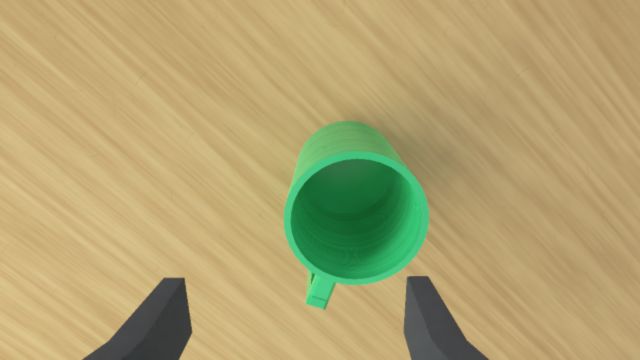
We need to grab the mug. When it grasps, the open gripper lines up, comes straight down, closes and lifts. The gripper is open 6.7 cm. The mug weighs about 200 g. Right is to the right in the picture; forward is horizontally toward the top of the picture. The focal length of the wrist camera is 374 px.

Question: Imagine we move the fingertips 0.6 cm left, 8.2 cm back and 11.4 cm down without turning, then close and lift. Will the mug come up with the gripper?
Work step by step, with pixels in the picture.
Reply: Open fingertips: [252, 303] and [352, 303]
Their height above the table: 4.7 cm
Way in: clear.
Between the pads: nothing. They close 0.7 cm to the side of it.
Answer: No.

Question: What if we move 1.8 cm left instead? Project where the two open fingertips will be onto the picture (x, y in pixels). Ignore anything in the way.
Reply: [131, 305] and [347, 304]

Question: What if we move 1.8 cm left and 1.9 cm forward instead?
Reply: [122, 252] and [349, 250]

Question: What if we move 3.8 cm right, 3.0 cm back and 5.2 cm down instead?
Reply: [315, 292] and [459, 292]

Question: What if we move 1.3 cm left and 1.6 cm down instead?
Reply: [166, 277] and [357, 276]

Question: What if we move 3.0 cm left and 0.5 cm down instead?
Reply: [103, 295] and [309, 294]

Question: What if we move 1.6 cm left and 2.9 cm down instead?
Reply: [173, 258] and [348, 257]
